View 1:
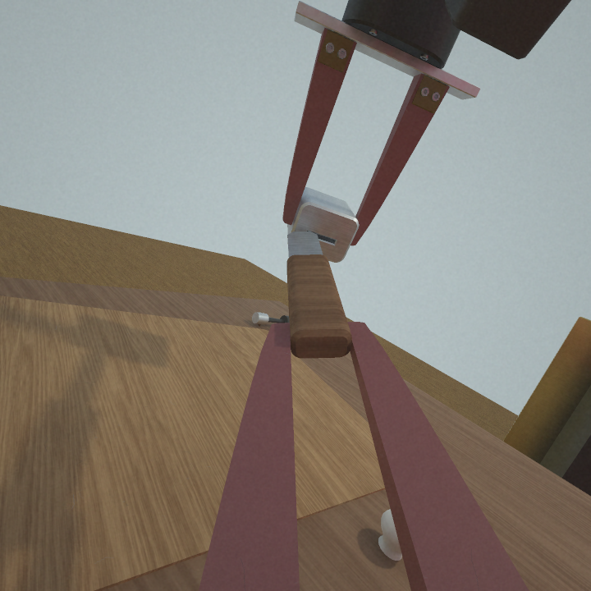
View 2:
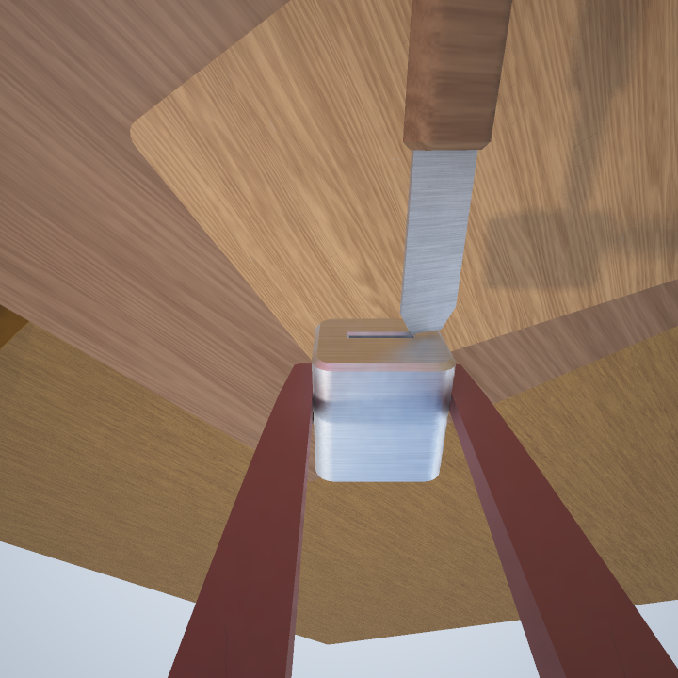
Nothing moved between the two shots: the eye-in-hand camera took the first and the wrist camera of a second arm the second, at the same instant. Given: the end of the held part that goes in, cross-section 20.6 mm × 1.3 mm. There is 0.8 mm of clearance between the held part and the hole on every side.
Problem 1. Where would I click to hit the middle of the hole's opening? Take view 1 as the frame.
(321, 237)

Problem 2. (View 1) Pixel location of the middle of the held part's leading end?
(301, 231)

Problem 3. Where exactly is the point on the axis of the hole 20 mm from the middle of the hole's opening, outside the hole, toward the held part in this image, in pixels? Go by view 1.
(324, 248)

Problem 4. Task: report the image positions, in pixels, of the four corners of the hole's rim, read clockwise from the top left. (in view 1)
(307, 231), (335, 240), (334, 244), (305, 234)

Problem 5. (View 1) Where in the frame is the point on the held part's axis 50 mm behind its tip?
(306, 260)

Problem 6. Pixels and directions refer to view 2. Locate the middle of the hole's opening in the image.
(381, 335)

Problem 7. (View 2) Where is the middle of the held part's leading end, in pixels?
(426, 331)

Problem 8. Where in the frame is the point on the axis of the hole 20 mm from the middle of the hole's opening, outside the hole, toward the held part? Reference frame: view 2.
(384, 279)

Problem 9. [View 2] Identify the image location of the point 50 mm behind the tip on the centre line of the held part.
(443, 173)

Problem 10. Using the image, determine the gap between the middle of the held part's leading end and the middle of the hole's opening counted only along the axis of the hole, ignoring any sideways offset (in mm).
1.4 mm

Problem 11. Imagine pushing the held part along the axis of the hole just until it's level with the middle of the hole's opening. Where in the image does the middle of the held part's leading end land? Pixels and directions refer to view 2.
(425, 335)

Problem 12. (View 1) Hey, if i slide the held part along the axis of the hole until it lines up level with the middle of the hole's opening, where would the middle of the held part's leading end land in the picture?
(301, 231)

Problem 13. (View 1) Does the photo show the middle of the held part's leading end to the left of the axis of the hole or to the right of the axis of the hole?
Left

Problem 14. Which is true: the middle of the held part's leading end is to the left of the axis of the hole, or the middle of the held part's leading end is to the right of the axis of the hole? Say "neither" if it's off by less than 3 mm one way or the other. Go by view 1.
Left

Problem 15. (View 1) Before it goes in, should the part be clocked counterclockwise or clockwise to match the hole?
clockwise

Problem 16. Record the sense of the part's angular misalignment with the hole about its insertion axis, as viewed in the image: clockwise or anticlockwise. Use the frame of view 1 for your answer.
anticlockwise

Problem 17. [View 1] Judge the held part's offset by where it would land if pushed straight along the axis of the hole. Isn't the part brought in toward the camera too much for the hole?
Yes

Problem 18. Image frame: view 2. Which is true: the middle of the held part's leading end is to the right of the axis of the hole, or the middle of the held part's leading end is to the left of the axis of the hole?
Right

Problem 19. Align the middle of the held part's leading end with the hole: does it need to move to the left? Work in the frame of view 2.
Yes
